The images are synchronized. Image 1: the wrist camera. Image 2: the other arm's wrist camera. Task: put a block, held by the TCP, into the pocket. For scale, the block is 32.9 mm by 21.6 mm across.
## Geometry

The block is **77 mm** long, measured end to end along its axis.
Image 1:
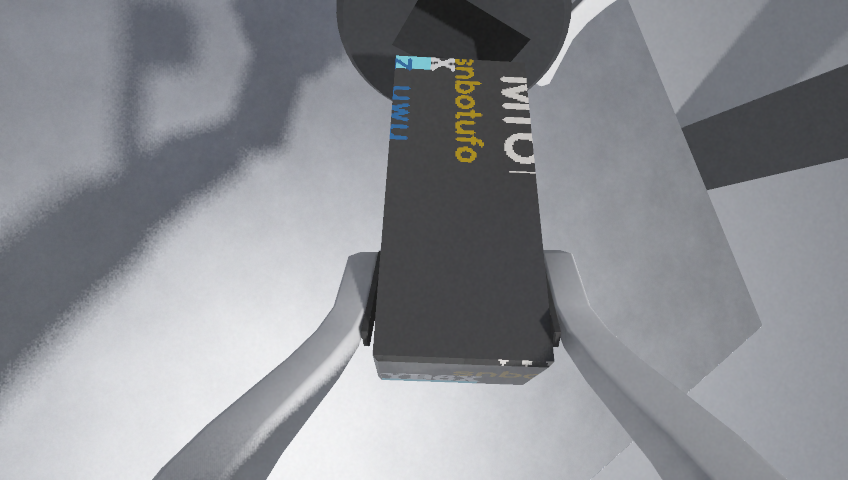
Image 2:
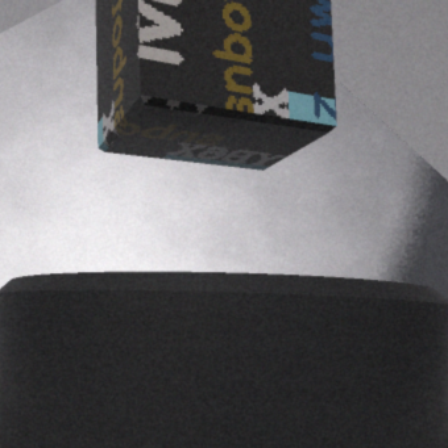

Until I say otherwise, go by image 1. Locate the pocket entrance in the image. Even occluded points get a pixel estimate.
x=460, y=42
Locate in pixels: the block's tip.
x=456, y=88
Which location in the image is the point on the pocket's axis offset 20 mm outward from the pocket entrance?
x=459, y=85
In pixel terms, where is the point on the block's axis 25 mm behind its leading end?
x=456, y=161
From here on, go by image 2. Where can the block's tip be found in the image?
x=213, y=142
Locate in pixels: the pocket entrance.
x=195, y=289
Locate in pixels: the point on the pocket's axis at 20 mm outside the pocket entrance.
x=199, y=170
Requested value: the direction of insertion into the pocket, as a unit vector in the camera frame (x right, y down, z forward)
[-0.03, 1.00, -0.01]
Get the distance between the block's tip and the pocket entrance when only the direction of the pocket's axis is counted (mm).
24.1
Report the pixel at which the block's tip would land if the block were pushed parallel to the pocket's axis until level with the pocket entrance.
x=209, y=289
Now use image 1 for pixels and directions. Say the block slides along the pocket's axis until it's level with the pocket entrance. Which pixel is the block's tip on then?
x=457, y=34
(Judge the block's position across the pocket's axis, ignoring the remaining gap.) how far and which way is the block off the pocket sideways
1.0 mm left
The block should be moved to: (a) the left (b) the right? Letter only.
b
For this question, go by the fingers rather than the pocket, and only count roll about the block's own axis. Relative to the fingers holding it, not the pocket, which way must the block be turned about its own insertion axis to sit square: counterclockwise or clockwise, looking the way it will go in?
Counterclockwise
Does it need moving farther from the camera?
Yes.
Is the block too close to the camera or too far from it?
Too close
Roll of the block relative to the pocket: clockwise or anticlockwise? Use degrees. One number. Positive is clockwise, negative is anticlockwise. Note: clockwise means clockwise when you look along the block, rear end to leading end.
-27
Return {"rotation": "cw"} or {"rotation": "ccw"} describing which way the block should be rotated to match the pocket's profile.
{"rotation": "cw"}
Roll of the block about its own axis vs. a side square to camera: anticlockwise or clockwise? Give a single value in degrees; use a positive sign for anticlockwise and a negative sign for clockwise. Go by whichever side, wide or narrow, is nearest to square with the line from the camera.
-6
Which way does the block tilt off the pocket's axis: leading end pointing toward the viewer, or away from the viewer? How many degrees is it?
5° toward
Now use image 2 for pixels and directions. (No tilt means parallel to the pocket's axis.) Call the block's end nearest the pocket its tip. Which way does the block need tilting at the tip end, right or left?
Left
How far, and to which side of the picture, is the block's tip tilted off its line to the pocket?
3° to the right
